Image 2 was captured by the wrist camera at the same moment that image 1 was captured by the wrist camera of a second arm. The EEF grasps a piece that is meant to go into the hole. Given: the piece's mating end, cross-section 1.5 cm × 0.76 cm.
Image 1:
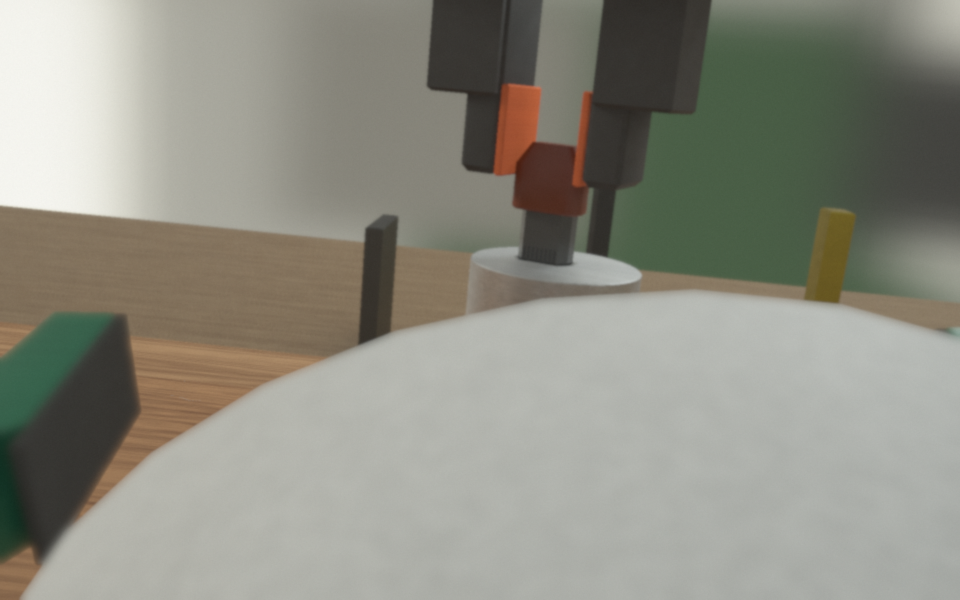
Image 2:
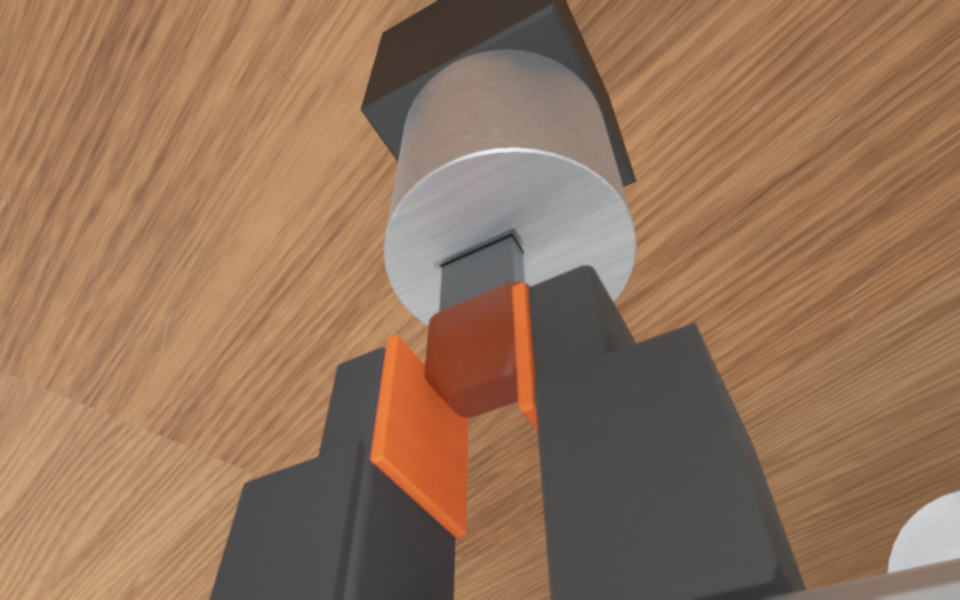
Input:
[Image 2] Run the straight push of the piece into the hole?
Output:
Yes. It's lined up and straight, so slide it straight in.
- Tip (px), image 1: [543, 260]
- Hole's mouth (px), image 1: [543, 260]
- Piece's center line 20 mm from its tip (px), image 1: [550, 189]
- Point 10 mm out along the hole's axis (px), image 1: [547, 225]
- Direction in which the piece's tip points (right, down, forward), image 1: [-0.09, 0.97, 0.24]
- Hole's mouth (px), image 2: [485, 264]
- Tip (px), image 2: [485, 265]
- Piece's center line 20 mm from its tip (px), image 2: [486, 340]
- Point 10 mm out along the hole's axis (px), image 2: [485, 299]
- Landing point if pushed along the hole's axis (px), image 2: [485, 265]
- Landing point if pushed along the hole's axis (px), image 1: [543, 260]
